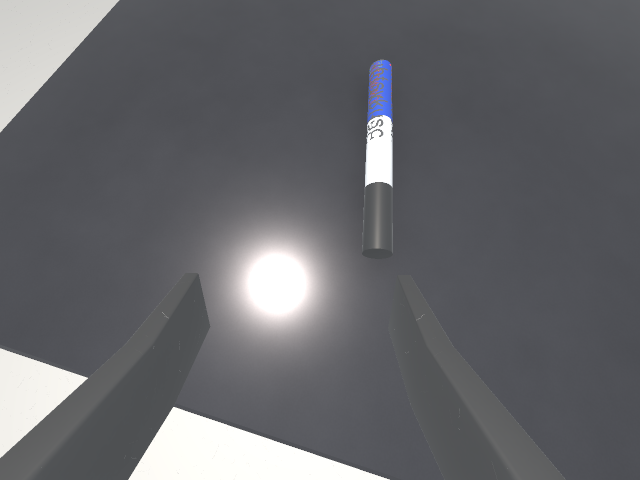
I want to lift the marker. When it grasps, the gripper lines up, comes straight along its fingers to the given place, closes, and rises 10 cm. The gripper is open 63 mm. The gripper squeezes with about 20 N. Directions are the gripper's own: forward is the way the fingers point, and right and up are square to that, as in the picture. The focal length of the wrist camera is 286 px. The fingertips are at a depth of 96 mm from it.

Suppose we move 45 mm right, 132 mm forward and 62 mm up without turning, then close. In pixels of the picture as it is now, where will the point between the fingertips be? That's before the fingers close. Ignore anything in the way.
[379, 92]

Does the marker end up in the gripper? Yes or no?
Yes
